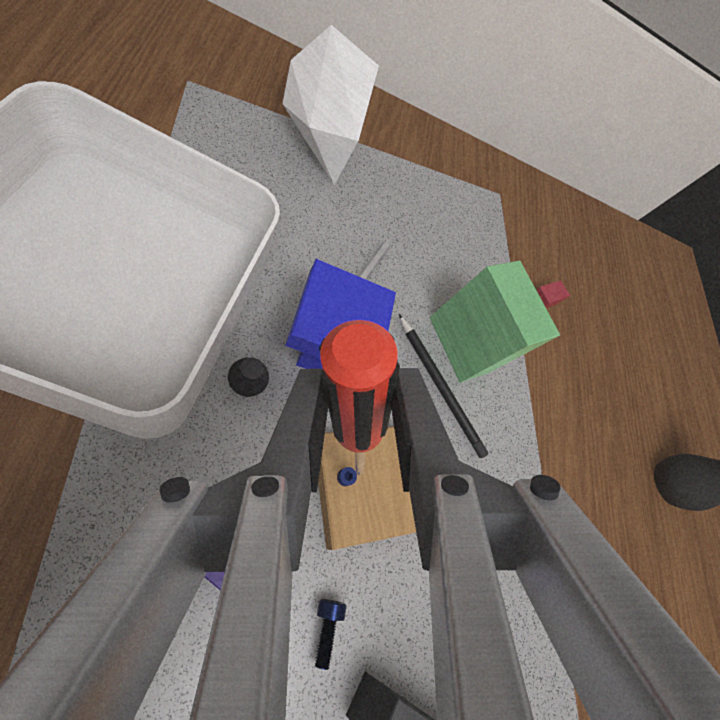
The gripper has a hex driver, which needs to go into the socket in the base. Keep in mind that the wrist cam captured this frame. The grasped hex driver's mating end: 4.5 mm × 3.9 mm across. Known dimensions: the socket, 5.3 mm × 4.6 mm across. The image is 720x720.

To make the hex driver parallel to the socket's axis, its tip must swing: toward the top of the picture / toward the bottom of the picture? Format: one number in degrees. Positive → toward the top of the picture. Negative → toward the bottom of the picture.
11
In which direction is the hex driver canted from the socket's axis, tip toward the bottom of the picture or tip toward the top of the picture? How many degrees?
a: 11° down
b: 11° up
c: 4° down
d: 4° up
a
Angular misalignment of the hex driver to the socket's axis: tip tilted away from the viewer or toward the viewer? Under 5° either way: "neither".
away
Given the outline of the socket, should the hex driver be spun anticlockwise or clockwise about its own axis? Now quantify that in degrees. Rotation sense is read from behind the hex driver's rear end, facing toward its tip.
Can't tell exactly from this view: probably between 5° anticlockwise and 37° anticlockwise. I'd look again from closer, or from another side.
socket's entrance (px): [348, 476]
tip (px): [359, 471]
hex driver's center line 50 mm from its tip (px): [359, 448]
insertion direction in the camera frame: [-0.36, 0.36, 0.86]
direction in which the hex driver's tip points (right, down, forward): [0.00, 0.45, 0.89]
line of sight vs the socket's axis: 21°
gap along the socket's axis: 17.7 mm
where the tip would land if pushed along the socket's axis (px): [348, 475]
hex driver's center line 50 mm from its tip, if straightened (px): [401, 457]
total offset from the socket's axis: 0.3 mm
